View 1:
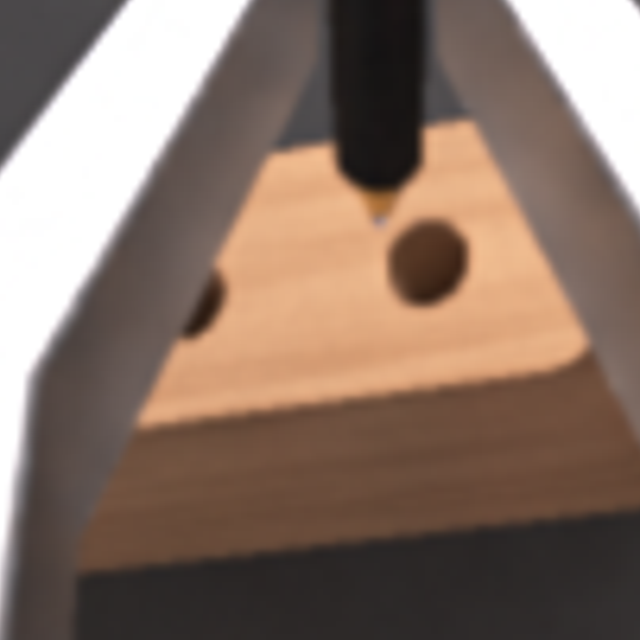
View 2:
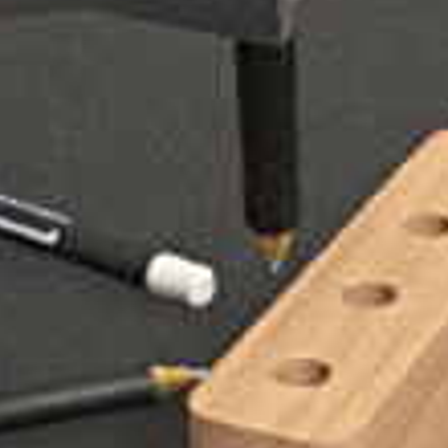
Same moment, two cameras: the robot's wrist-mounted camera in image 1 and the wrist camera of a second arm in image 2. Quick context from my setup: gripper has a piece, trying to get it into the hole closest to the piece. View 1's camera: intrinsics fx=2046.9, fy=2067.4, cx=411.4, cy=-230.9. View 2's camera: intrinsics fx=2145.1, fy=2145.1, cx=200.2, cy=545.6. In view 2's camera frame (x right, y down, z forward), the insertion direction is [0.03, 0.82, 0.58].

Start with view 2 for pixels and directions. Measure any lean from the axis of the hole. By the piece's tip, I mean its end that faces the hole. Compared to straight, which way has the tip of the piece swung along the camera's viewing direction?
Away from the camera
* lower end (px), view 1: (379, 224)
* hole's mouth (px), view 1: (426, 262)
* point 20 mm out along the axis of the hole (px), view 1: (344, 169)
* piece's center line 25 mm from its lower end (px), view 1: (377, 39)
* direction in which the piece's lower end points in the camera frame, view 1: [0.00, 0.69, 0.72]
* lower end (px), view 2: (275, 268)
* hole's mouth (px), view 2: (301, 371)
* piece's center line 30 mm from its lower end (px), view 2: (267, 102)
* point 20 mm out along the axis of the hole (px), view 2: (300, 237)
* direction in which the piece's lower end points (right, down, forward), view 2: [0.06, 0.55, 0.83]
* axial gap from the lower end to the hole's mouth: 15.5 mm
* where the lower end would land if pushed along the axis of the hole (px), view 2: (276, 371)
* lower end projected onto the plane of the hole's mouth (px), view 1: (441, 293)

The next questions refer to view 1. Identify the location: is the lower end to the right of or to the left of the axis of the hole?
right
